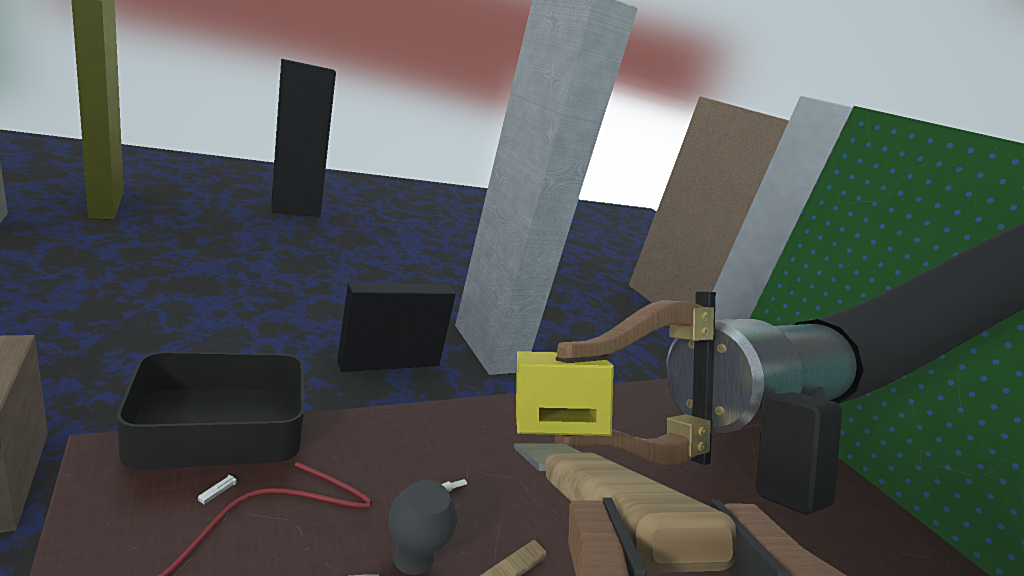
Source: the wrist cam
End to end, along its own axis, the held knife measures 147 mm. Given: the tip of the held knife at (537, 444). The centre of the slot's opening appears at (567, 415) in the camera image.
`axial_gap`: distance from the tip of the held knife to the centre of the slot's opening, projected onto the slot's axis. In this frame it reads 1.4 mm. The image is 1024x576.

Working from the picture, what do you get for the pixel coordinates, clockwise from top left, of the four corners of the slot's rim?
(539, 407), (596, 408), (596, 422), (538, 421)

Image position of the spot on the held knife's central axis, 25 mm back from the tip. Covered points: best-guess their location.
(548, 451)

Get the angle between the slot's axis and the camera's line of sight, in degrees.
15.4

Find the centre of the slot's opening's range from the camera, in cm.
24.0 cm

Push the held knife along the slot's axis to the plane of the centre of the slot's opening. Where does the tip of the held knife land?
(537, 443)

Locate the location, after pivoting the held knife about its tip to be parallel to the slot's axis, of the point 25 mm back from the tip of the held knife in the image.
(540, 464)

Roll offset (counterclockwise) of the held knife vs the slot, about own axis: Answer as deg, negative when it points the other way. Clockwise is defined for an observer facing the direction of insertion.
0.0

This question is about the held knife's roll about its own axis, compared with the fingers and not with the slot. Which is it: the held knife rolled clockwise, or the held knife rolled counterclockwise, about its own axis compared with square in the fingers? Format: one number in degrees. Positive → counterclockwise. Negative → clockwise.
0.6

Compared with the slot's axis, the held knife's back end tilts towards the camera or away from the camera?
Towards

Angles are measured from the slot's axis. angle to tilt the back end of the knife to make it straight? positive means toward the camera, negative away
-8.5°

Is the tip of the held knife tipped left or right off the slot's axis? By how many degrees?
9.6° left

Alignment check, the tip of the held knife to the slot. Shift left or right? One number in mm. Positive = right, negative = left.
16.4

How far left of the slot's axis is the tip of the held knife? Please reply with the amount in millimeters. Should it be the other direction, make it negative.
16.4

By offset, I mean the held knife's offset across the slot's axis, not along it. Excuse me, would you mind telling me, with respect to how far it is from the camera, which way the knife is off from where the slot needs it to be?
Too far from the camera

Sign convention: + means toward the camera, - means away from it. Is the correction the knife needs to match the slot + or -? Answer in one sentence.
The correction is +.
